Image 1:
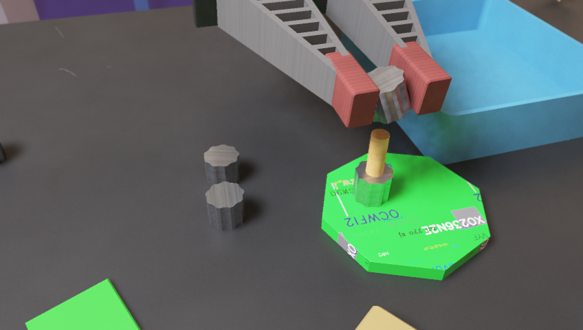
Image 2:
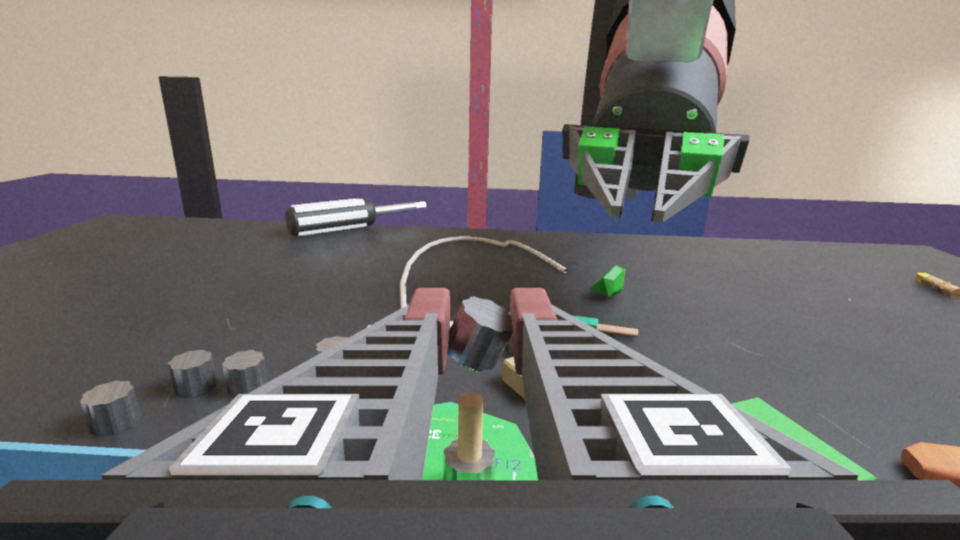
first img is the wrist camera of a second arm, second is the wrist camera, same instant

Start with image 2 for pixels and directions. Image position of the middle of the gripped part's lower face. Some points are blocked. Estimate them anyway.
x=469, y=353
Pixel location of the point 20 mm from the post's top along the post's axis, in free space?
x=471, y=334
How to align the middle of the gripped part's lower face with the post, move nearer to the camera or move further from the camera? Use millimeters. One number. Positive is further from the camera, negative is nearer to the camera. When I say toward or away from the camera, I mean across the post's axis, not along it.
-2.9
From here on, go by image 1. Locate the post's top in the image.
x=380, y=134
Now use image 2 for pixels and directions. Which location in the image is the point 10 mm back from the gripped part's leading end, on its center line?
x=484, y=323
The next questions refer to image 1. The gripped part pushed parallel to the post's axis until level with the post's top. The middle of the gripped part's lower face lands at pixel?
x=385, y=138
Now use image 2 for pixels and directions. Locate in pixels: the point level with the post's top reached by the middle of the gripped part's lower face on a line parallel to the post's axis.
x=469, y=393
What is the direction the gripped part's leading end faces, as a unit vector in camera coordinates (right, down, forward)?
[-0.39, 0.84, 0.37]
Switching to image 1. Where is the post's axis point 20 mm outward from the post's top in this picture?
x=388, y=87
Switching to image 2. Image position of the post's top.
x=470, y=399
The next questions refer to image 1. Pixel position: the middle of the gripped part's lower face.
x=390, y=109
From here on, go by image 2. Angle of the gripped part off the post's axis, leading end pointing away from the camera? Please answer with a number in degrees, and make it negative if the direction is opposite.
+3.7
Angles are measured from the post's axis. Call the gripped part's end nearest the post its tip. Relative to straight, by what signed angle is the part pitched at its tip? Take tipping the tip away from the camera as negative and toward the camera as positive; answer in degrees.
-3.7°
